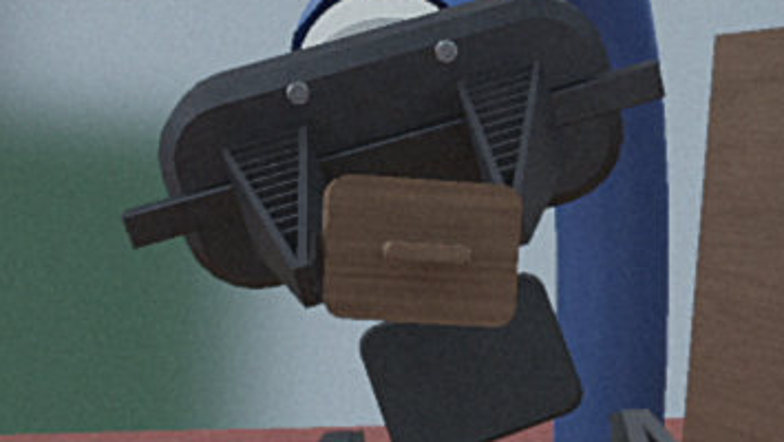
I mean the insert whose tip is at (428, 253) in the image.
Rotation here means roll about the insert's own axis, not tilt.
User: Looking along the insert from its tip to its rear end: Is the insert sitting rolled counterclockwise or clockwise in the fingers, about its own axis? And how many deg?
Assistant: 20 deg clockwise
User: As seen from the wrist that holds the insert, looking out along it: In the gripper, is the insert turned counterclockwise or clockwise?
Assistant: Counterclockwise
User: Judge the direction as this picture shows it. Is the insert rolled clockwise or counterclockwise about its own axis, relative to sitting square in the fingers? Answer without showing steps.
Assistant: Clockwise
